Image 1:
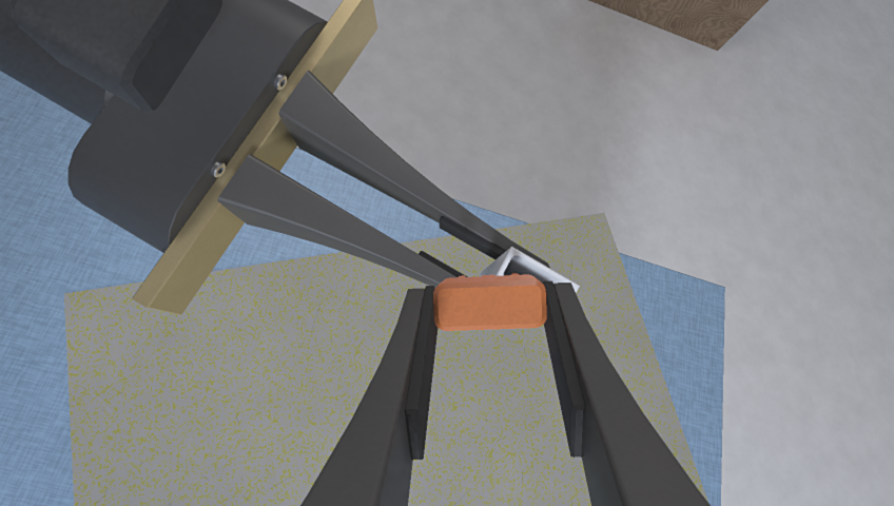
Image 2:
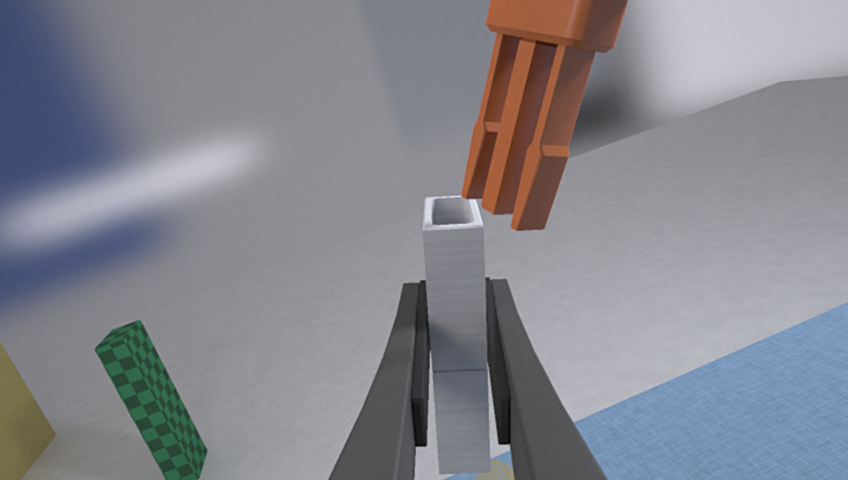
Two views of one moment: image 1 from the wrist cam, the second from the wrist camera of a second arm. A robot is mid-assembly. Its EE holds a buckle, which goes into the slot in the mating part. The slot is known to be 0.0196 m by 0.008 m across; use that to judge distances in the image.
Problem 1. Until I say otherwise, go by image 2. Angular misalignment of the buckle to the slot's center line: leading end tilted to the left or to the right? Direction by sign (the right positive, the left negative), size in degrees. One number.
-14
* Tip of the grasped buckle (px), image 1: (488, 286)
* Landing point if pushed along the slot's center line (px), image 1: (487, 287)
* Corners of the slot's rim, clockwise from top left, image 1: (514, 253), (573, 287), (561, 311), (500, 277)
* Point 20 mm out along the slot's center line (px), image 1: (558, 273)
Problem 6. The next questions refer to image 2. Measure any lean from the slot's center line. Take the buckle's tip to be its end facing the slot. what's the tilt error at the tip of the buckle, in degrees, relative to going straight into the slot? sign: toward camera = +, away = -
-2°
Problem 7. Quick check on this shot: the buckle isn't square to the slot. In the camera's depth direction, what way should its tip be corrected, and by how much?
Toward the camera, 2°
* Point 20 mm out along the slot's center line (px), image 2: (446, 106)
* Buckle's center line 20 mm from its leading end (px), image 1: (489, 293)
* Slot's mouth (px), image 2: (451, 209)
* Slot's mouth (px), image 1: (537, 282)
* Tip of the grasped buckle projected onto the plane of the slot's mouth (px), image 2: (500, 225)
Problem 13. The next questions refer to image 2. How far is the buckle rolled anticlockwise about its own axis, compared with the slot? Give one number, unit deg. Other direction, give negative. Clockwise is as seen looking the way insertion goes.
+32
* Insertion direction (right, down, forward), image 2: [0.06, 0.94, 0.32]
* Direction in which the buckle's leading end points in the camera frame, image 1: [0.07, -0.02, 1.00]
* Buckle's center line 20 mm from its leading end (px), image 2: (529, 96)
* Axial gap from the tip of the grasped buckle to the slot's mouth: 2.5 mm
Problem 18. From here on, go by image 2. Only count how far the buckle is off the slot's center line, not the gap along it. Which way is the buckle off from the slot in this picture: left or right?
right
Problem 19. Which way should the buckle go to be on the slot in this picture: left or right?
left
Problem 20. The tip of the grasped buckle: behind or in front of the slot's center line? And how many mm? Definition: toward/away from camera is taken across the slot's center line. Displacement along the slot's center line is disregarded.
11.3 mm in front
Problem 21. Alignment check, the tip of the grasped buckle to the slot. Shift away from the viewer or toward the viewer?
Away
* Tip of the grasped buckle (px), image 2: (500, 211)
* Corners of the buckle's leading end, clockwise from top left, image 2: (460, 195), (487, 195), (545, 229), (516, 231)
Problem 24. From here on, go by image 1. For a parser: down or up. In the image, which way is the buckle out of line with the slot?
down
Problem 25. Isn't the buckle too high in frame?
No
